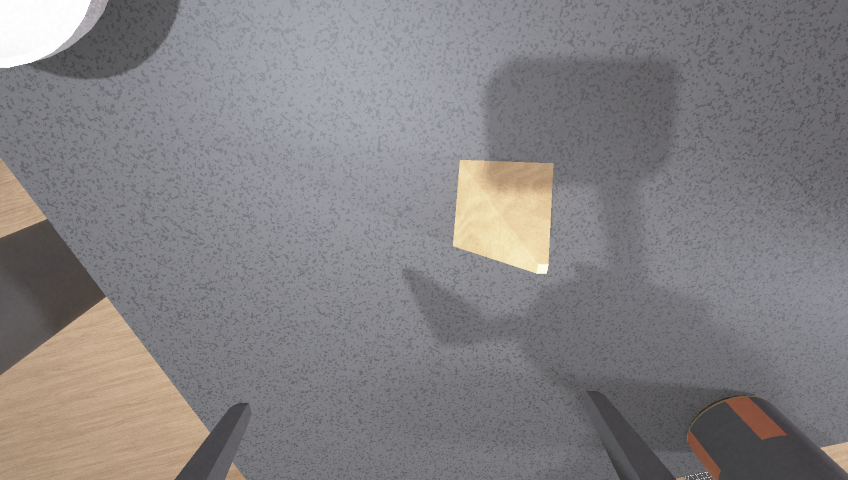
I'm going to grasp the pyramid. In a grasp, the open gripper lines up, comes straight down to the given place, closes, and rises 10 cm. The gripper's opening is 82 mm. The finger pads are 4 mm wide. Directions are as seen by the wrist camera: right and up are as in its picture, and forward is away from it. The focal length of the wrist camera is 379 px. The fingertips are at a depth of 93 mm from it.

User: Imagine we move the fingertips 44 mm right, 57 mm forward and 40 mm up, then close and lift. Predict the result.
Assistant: The fingers miss it, and close on air.

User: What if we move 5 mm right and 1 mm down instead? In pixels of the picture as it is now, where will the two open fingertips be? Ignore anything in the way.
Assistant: (271, 413) and (605, 401)

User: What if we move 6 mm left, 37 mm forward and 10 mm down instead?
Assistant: (283, 388) and (523, 380)

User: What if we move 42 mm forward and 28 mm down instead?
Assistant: (304, 436) and (535, 428)

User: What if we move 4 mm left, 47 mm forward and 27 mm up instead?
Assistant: (299, 276) and (521, 270)

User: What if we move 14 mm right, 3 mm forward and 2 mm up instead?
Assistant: (310, 394) and (632, 383)

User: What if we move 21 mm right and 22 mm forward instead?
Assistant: (352, 376) and (622, 367)

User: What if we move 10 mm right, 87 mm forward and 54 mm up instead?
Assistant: (356, 213) and (528, 208)
